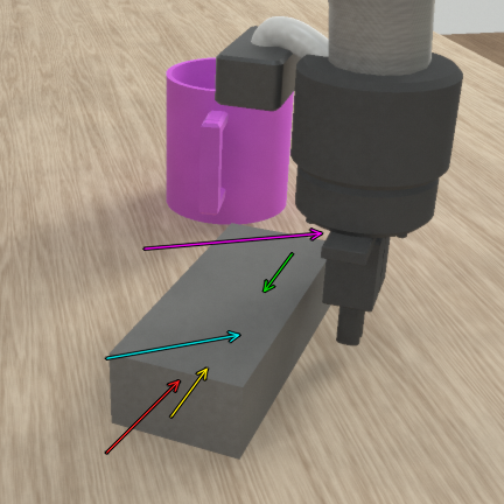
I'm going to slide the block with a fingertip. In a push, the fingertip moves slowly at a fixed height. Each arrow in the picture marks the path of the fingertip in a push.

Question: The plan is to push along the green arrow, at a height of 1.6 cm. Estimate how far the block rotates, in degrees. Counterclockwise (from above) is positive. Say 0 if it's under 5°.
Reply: 0
